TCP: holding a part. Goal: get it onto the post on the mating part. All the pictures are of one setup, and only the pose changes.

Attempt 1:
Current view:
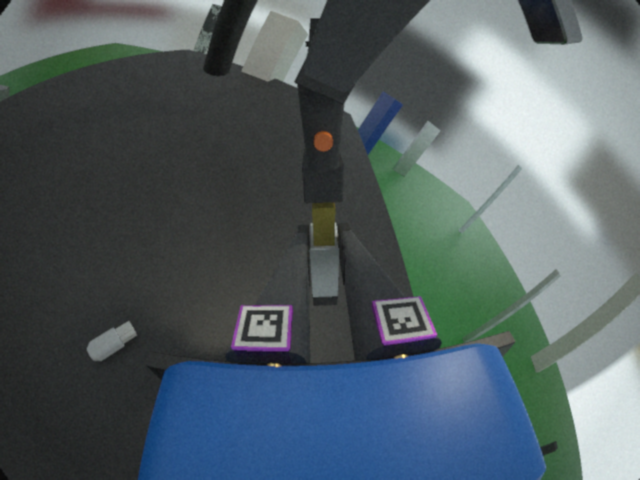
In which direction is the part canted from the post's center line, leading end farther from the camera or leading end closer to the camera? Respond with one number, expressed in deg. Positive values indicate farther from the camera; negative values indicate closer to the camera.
0

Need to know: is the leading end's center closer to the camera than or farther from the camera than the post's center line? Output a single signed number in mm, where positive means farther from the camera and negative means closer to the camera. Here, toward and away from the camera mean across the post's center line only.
0

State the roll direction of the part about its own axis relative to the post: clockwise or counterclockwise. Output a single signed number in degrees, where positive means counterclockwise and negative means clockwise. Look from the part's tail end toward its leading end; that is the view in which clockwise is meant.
0

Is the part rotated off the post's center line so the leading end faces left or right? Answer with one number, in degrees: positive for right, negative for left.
0

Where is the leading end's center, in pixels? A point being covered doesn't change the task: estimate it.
(322, 189)

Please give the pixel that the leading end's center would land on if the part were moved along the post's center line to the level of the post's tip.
(322, 197)

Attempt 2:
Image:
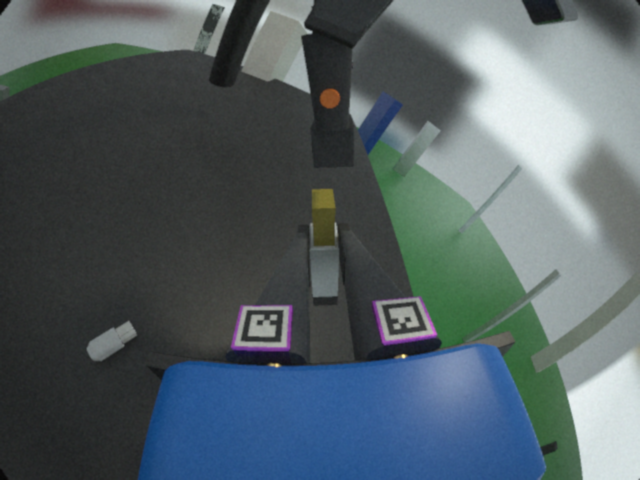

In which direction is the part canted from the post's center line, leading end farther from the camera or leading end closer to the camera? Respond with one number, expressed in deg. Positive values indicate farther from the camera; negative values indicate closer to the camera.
2

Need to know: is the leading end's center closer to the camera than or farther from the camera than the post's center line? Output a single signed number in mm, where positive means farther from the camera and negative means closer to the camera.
3

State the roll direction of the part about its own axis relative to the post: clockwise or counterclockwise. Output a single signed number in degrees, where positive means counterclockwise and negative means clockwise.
-5

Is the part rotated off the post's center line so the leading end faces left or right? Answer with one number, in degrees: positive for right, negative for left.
2

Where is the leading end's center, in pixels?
(334, 156)

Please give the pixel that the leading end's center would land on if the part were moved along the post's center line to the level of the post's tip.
(333, 195)

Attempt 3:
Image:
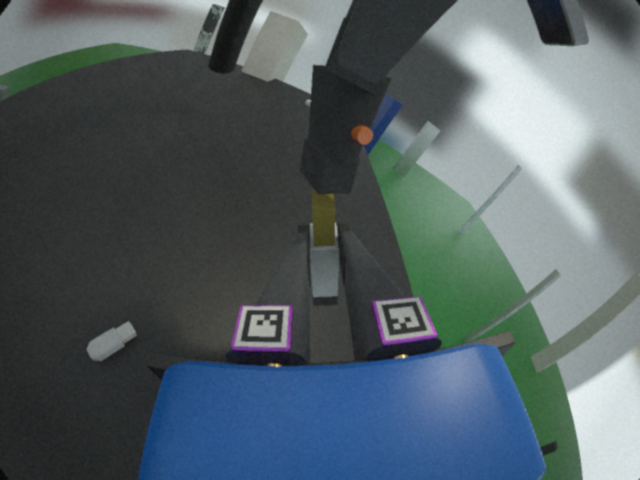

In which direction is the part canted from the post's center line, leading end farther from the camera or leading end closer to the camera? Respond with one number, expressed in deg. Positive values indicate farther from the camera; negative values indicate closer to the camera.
0

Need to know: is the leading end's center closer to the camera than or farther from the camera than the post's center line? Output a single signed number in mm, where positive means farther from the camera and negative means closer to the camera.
2

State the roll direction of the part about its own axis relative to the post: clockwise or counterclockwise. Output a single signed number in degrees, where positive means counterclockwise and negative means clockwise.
21

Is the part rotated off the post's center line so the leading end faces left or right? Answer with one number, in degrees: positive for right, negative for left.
-11

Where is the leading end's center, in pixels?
(324, 181)

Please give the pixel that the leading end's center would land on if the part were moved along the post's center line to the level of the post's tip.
(324, 196)

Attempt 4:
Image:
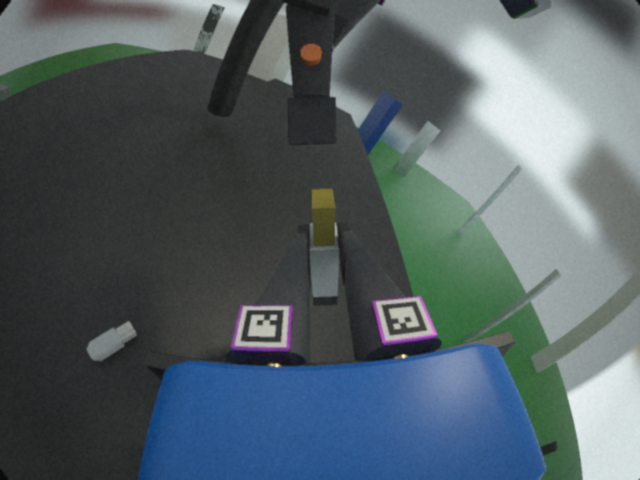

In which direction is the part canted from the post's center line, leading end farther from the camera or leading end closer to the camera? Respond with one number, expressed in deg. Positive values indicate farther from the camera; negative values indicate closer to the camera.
-17

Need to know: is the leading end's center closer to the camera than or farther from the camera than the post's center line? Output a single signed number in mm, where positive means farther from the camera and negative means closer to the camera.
-10

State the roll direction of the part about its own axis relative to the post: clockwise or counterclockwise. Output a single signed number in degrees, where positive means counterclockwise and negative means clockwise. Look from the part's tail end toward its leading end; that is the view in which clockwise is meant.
1

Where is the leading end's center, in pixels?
(312, 144)

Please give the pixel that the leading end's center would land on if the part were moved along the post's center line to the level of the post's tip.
(314, 207)

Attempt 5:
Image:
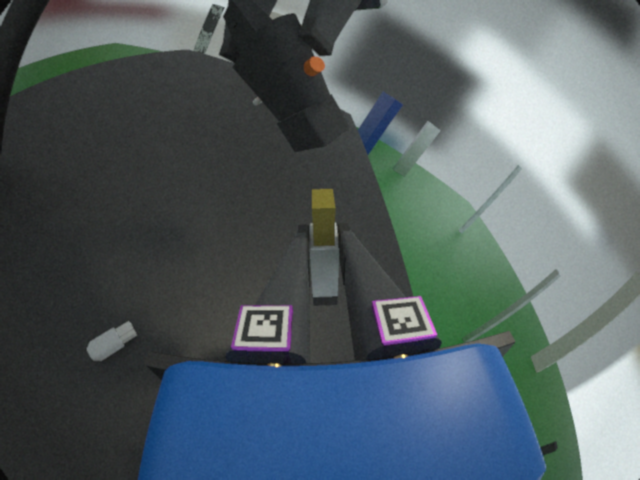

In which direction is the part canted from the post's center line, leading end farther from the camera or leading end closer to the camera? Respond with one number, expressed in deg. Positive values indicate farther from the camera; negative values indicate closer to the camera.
-2

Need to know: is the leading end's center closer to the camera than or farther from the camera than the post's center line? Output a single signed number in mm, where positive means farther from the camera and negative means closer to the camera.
5

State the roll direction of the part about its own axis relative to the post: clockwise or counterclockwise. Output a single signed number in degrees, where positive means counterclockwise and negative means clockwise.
39

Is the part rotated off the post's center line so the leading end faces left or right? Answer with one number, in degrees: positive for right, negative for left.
28

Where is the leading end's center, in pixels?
(321, 140)

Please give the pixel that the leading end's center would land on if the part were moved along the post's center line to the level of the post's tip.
(322, 193)

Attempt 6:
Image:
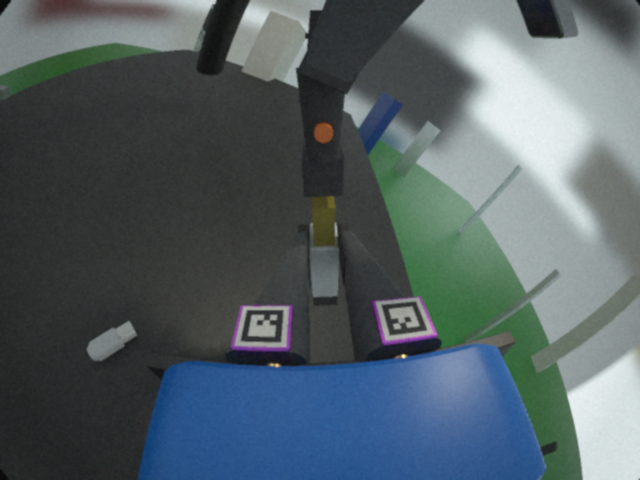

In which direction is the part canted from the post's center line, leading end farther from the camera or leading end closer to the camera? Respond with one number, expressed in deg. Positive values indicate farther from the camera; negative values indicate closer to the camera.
0

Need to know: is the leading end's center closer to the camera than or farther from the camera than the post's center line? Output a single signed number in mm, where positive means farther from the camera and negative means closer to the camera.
-1

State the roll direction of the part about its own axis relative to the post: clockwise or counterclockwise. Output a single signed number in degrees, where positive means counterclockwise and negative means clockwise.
0

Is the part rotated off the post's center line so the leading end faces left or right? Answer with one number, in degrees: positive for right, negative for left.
0

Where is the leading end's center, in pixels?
(322, 184)

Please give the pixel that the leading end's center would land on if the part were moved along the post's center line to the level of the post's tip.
(323, 198)

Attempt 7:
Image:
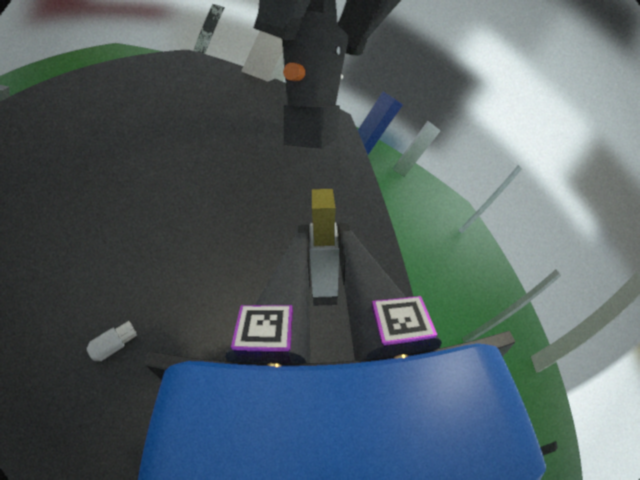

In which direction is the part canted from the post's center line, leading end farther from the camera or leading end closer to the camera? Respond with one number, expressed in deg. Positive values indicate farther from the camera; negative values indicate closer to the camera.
-4

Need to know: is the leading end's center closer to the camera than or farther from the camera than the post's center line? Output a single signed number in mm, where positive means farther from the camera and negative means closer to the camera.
4

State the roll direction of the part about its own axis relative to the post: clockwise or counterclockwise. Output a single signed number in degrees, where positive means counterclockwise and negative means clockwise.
-21

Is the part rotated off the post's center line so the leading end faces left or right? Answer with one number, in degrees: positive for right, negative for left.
-4

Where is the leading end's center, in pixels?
(312, 141)

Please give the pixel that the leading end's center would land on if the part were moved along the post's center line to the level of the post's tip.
(314, 194)

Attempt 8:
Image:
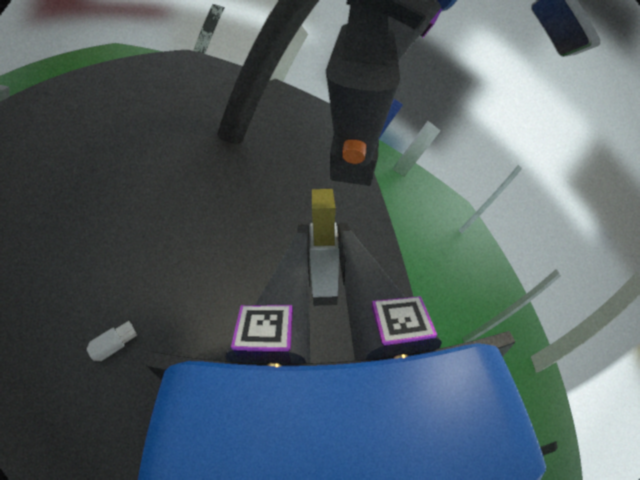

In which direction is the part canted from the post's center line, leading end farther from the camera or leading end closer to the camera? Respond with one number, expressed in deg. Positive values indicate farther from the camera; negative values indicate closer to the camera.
31

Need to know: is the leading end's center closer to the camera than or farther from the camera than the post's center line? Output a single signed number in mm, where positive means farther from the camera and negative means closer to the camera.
-4

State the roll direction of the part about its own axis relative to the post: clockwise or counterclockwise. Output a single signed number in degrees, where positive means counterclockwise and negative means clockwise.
-12

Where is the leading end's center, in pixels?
(353, 159)

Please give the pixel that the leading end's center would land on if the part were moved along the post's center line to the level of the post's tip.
(351, 202)
